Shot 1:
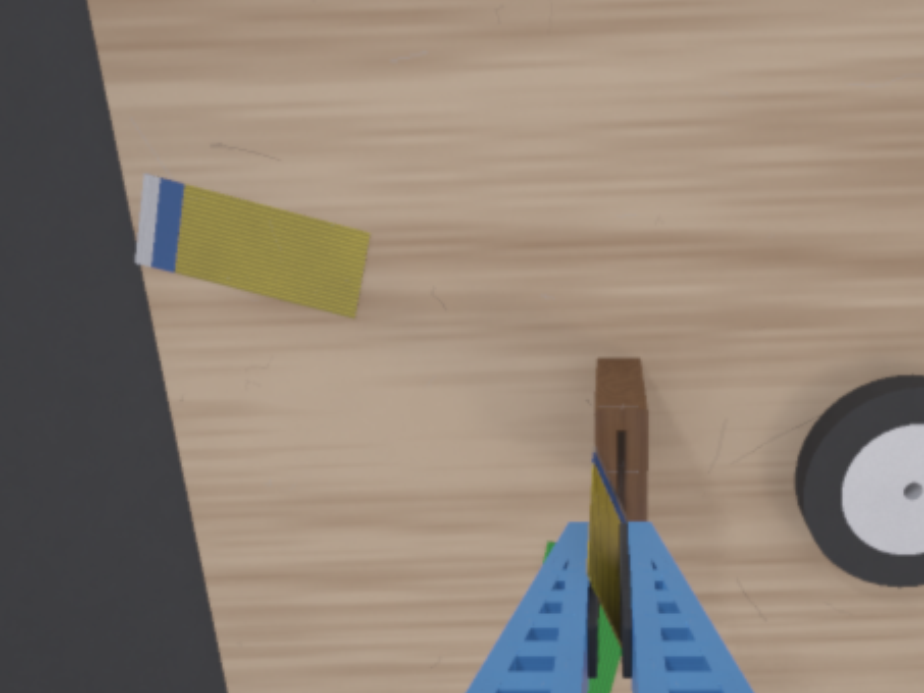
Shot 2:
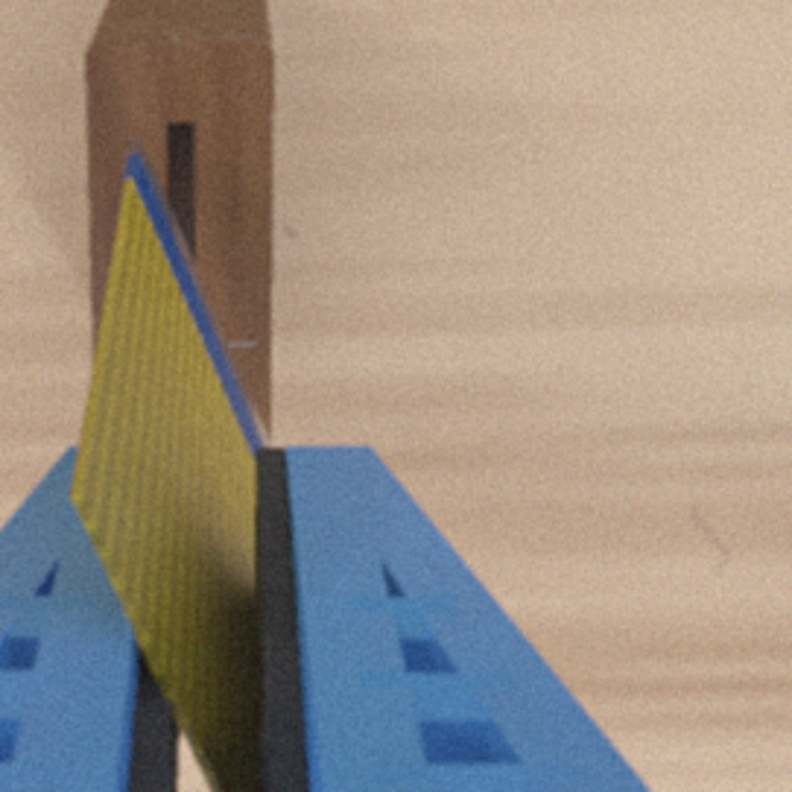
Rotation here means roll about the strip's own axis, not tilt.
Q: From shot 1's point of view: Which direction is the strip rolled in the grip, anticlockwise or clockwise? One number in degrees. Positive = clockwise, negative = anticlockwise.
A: -22
